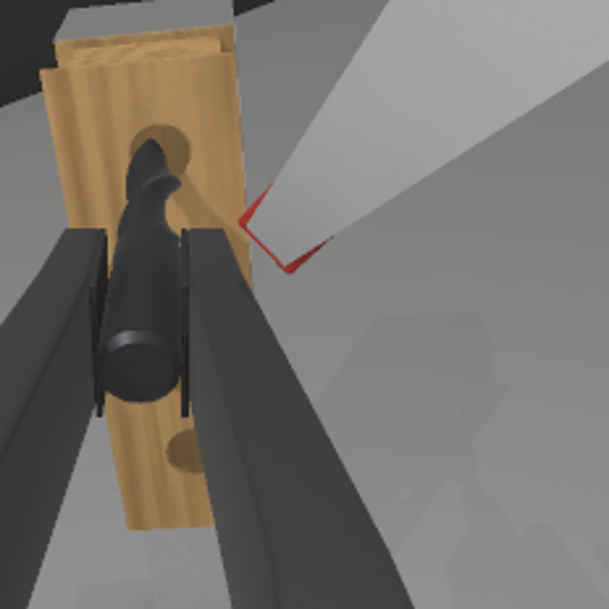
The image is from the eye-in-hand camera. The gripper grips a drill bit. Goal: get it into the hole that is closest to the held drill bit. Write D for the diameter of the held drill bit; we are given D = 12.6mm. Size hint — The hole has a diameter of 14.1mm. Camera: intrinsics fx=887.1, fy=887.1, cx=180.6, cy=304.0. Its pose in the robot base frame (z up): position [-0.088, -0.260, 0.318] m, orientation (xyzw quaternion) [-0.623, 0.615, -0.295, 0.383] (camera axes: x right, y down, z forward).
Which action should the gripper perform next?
Swing the drill bit's tail end 5 deg away from the camera, pivoting on its leading end. Shift the drill bit 1 mm right. Then guide it straight in.
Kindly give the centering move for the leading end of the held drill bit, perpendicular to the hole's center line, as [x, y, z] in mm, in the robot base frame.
[0.1, -1.2, -0.7]
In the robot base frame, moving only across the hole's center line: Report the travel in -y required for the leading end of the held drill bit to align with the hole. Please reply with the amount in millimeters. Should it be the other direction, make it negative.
+1
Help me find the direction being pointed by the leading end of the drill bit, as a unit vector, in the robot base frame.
[0.99, 0.08, -0.08]
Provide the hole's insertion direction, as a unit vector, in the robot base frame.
[1.00, 0.04, 0.00]
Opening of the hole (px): (161, 155)
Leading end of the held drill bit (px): (155, 163)
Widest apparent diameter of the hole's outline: 58 px
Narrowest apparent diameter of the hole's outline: 53 px
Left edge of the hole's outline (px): (132, 151)
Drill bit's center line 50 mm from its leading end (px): (148, 251)
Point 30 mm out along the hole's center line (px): (155, 210)
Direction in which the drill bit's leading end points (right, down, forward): [0.00, -0.47, 0.88]
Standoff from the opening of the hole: 6 mm
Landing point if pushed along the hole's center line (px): (156, 152)
